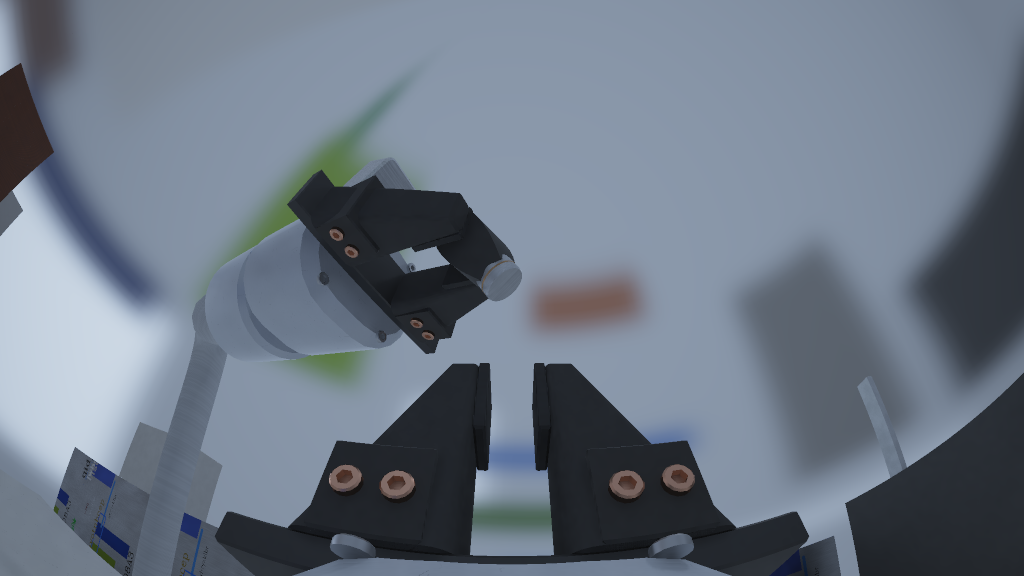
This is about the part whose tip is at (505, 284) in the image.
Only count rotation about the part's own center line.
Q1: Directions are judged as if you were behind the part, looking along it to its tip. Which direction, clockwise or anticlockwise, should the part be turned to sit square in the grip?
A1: Anticlockwise
